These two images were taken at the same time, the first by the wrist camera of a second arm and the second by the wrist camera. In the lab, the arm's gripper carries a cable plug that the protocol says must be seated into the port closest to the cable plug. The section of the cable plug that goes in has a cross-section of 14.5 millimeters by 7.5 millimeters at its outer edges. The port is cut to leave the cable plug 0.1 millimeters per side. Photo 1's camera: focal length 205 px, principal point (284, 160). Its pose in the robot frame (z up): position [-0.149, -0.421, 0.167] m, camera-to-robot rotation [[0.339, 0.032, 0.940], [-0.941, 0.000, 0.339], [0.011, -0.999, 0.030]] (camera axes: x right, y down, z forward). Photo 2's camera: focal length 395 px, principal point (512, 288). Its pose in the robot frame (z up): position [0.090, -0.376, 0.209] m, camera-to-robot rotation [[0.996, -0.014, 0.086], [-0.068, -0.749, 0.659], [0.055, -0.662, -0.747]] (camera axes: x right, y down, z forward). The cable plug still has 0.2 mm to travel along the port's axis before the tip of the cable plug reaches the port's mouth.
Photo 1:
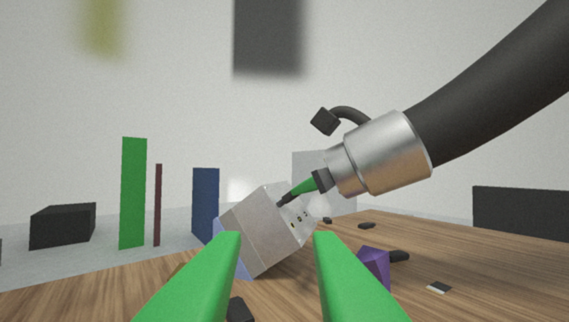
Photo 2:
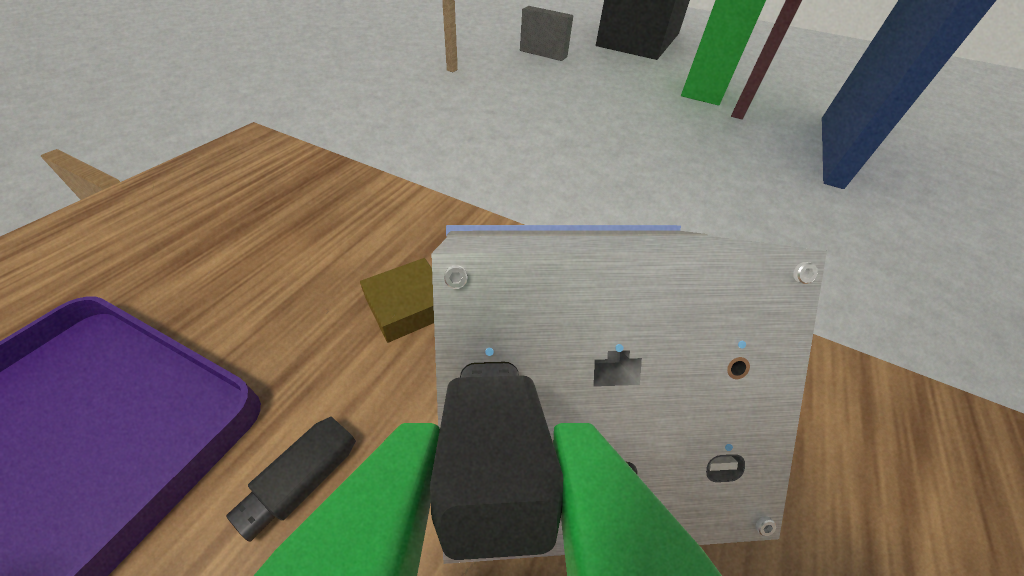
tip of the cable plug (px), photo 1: (279, 204)
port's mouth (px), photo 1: (279, 204)
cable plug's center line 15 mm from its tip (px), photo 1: (288, 197)
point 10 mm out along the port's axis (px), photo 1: (285, 200)
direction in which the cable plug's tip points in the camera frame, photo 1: [-0.76, 0.60, 0.26]
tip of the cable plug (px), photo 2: (490, 377)
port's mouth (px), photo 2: (489, 376)
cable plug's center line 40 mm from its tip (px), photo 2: (497, 488)
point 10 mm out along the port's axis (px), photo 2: (491, 395)
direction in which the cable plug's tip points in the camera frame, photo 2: [-0.08, -0.20, 0.98]
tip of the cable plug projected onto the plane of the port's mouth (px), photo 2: (489, 376)
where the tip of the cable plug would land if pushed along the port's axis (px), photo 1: (279, 204)

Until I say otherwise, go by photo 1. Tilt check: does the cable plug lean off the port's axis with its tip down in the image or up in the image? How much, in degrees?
0 degrees

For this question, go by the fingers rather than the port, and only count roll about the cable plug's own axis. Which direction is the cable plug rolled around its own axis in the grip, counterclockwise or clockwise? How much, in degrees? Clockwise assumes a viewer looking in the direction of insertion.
0 degrees
